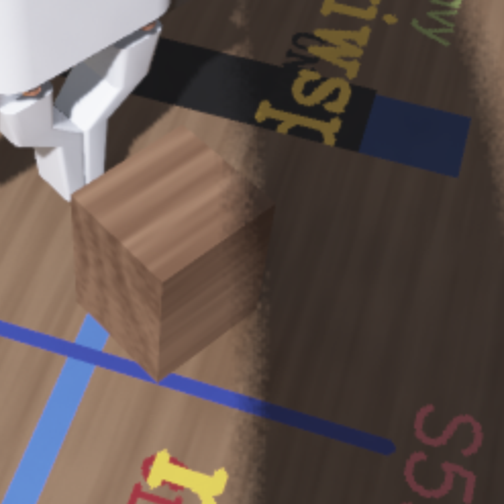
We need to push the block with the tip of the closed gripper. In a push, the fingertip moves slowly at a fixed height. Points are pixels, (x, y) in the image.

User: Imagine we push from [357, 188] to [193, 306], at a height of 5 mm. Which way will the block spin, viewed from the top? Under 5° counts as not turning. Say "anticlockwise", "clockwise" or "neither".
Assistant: clockwise

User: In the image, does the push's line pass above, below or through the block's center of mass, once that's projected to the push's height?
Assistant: Below it

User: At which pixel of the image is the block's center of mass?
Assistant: [169, 255]

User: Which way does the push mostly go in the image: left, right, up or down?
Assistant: left
